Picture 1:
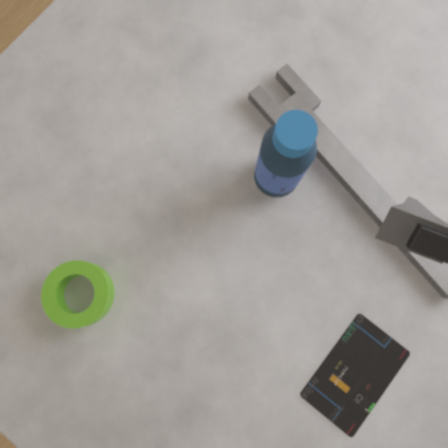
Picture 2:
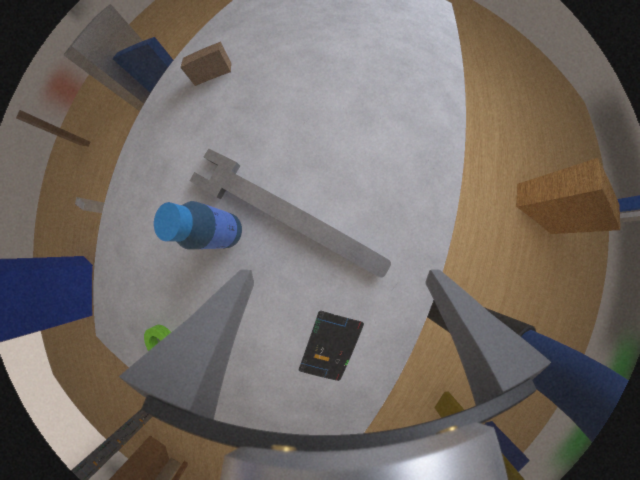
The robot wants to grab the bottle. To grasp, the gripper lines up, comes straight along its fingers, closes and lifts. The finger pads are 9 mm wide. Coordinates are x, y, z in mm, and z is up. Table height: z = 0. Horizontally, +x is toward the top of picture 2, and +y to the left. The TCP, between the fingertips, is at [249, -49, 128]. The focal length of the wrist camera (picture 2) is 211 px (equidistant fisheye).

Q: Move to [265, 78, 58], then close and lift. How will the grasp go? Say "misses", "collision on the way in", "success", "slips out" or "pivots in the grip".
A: slips out
